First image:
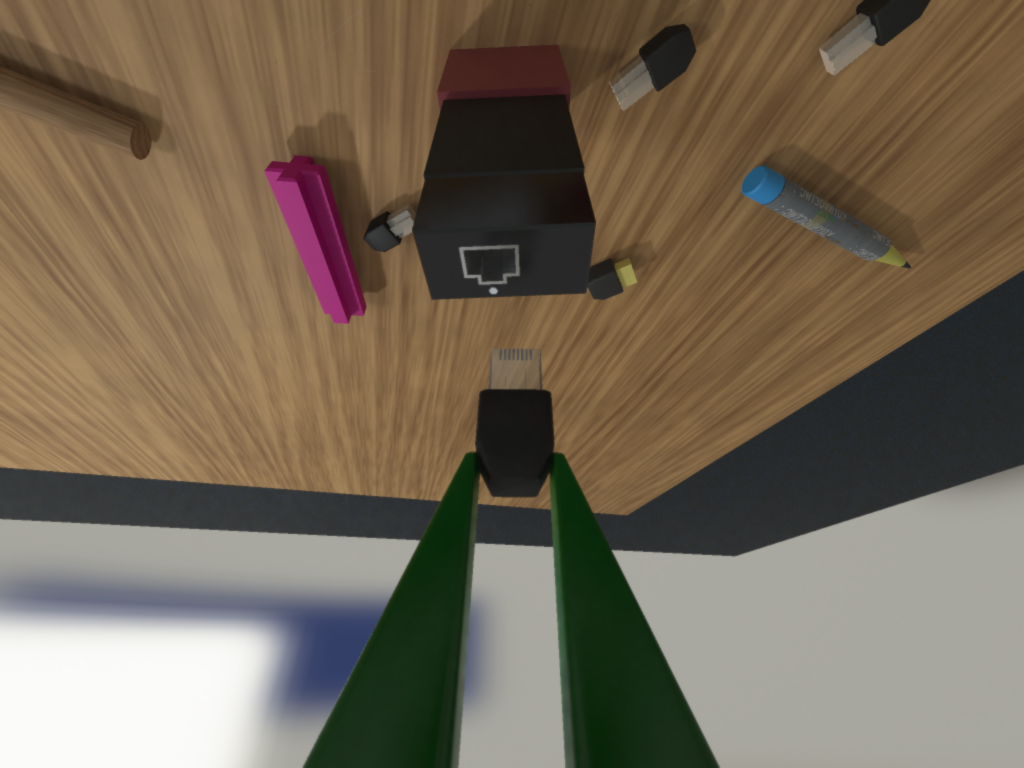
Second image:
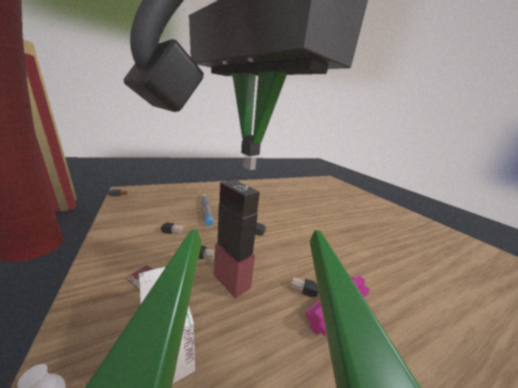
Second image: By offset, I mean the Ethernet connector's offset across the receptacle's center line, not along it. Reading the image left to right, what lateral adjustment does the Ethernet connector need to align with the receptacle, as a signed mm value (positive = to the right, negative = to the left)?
-7.1 mm
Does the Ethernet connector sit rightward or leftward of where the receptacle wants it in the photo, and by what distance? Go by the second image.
Rightward, 7.1 mm
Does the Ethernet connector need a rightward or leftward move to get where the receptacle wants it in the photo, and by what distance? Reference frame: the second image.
Leftward, 7.1 mm
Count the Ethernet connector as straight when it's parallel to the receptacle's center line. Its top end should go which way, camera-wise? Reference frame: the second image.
Away from the camera.
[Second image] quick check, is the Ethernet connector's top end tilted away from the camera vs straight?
no
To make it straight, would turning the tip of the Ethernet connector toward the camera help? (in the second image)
Yes
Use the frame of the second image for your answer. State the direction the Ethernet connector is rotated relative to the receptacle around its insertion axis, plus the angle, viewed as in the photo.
clockwise, 2.7°
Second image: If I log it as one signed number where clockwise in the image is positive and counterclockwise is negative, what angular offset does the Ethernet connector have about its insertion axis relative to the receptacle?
2.7°
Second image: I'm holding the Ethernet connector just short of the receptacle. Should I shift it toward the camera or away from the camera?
I should shift it toward the camera.
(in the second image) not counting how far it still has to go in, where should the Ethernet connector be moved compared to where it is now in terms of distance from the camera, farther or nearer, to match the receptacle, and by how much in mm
nearer, 13.5 mm
